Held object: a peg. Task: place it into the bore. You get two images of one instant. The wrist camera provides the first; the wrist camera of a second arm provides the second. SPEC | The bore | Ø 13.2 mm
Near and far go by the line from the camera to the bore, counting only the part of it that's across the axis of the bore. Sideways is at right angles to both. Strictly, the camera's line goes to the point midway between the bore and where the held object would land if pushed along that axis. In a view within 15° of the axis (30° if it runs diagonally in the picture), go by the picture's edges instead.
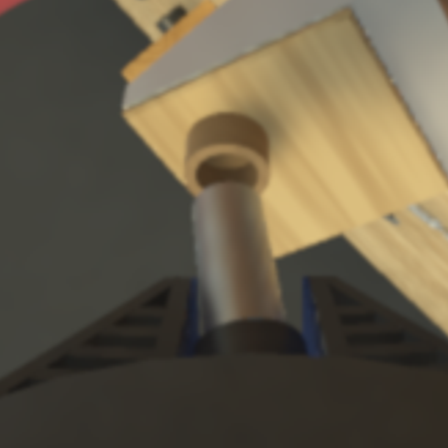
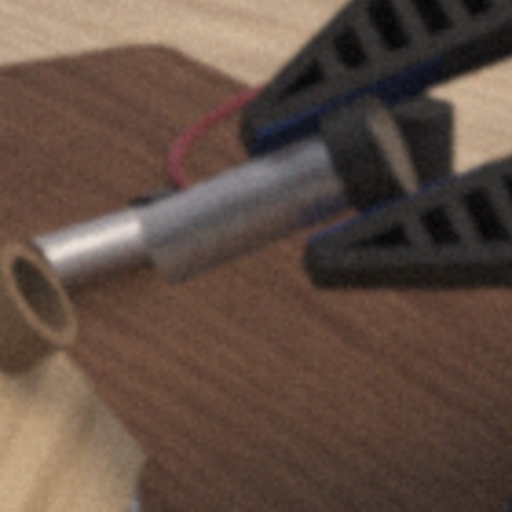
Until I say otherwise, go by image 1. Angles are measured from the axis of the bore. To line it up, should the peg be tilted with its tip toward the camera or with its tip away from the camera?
Tilt it 4° with its tip toward the camera.
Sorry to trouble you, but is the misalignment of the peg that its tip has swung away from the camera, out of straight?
Yes
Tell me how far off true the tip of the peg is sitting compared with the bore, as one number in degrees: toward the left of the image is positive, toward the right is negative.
6°
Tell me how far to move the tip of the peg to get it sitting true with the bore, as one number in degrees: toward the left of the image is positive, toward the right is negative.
-6°
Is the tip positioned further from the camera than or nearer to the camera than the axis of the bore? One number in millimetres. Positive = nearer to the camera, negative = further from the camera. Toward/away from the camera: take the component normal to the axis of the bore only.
+9.3
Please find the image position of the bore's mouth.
[226, 176]
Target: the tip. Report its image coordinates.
[227, 208]
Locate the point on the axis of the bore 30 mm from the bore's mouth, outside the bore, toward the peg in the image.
[225, 293]
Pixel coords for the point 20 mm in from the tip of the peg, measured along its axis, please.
[239, 291]
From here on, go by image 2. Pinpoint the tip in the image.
[159, 247]
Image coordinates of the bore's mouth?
[39, 294]
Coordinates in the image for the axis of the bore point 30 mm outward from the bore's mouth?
[198, 198]
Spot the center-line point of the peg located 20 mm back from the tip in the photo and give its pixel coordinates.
[274, 198]
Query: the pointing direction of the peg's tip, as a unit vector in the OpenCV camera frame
[-0.92, 0.35, 0.20]
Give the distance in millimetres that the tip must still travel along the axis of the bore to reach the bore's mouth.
17.5 mm
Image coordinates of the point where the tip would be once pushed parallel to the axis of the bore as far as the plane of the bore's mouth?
[70, 301]
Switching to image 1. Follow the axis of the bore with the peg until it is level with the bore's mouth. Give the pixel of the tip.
[228, 143]
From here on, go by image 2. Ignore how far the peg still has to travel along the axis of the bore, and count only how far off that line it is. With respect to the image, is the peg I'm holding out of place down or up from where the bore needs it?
down
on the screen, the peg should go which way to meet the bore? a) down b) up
b
